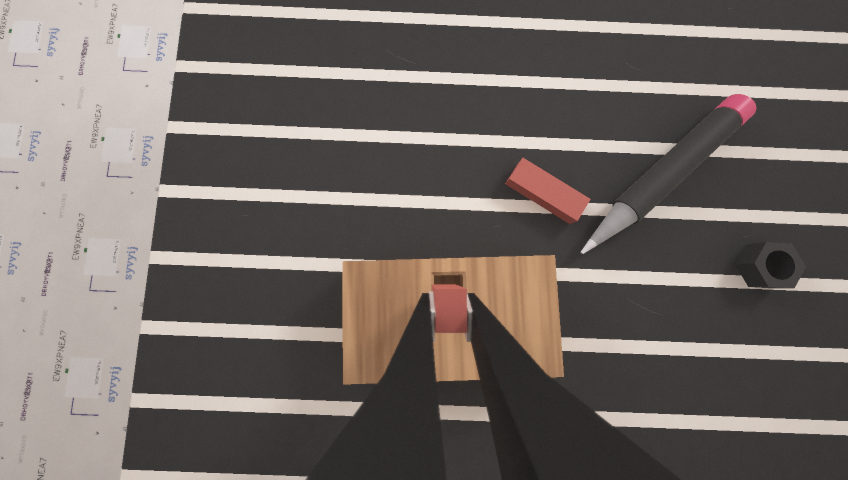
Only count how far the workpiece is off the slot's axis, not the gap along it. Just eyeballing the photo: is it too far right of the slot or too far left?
It's too far left.
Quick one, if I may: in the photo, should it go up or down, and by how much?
Up, 3.1 mm
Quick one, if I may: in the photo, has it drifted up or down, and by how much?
Down, 3.1 mm
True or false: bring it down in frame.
False
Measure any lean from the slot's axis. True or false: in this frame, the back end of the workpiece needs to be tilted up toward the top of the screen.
True
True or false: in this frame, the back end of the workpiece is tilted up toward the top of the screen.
False
